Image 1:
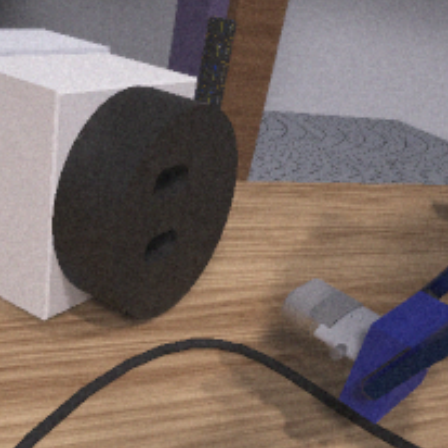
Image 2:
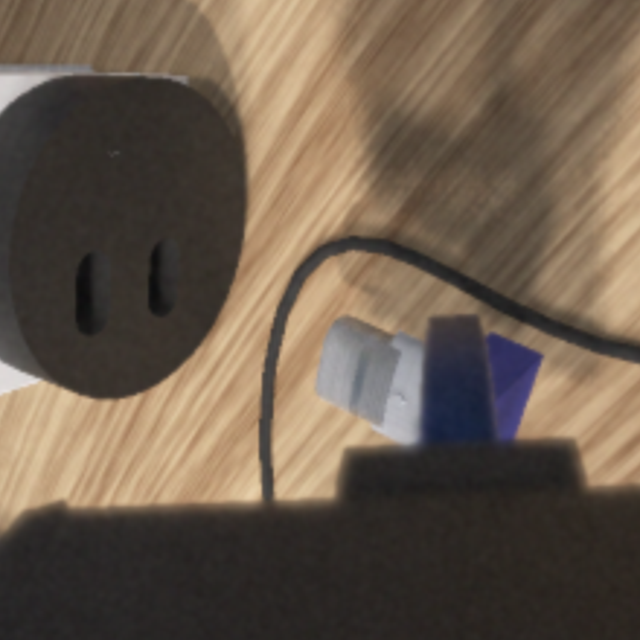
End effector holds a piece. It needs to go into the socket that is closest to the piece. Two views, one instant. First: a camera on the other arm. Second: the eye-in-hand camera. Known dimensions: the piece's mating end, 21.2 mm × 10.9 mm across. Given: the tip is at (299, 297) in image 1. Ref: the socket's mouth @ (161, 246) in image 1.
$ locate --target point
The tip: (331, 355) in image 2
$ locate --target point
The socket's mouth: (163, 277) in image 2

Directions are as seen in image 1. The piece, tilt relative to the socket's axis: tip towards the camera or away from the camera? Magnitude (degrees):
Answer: Away, 7 degrees

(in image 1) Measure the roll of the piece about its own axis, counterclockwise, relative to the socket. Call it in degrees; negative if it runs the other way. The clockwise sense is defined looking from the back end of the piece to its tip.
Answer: 6

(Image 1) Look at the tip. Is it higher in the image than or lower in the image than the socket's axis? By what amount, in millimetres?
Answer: Higher, 2.6 mm

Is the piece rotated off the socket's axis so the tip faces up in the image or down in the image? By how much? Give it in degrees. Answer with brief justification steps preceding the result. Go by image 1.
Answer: Tip at (299, 297)
30 mm back along its center line: (379, 345)
If it were straight, that would be at (388, 334)
The difference has a component of 13.1 px down in the image
At about 3.35 px/mm, that's 13.1 / 3.35 = 3.9 mm
Its back end leans asin(3.9 / 30) = 7° that way, so its tip points up in the image
=> Up, 7 degrees

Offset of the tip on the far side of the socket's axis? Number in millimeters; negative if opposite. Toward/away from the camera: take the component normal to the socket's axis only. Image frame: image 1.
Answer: -7.7
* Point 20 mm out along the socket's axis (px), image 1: (205, 265)
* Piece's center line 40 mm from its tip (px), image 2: (489, 430)
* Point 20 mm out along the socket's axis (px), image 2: (219, 292)
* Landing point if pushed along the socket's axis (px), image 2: (147, 302)
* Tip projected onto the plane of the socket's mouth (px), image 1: (154, 236)

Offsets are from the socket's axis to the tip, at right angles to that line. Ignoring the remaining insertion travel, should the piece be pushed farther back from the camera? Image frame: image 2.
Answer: Yes.

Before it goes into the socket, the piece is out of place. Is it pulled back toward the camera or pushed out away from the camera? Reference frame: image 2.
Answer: Pulled back
